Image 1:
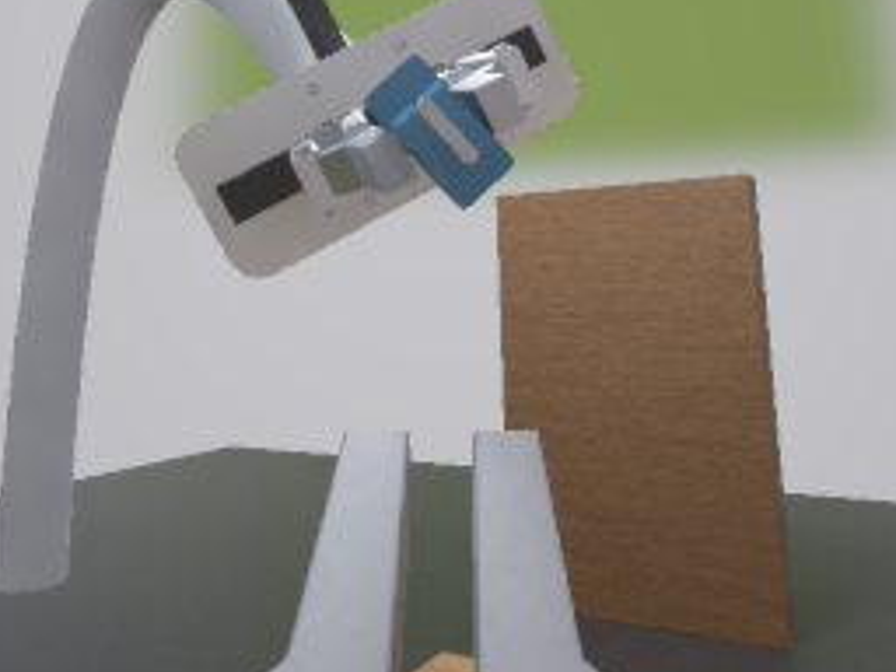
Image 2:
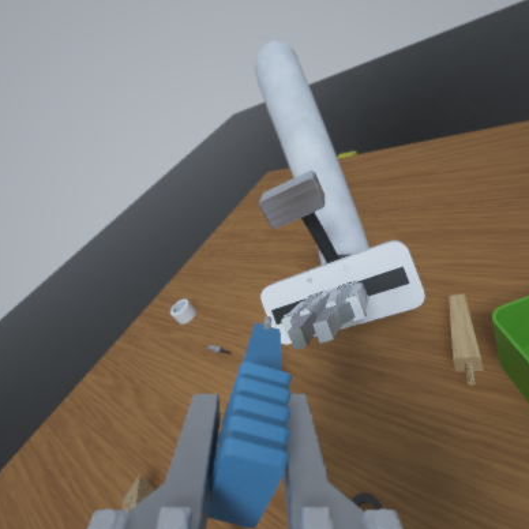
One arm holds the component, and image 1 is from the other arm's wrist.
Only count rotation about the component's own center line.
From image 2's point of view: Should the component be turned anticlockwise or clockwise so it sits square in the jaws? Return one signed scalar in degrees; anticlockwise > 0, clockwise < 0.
+15
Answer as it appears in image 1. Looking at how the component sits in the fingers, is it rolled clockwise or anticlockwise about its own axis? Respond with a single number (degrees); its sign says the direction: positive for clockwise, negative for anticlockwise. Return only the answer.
-15
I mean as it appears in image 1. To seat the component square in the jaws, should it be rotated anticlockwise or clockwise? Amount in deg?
clockwise, 15°
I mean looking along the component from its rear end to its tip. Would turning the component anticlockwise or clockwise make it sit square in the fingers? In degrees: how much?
anticlockwise, 15°
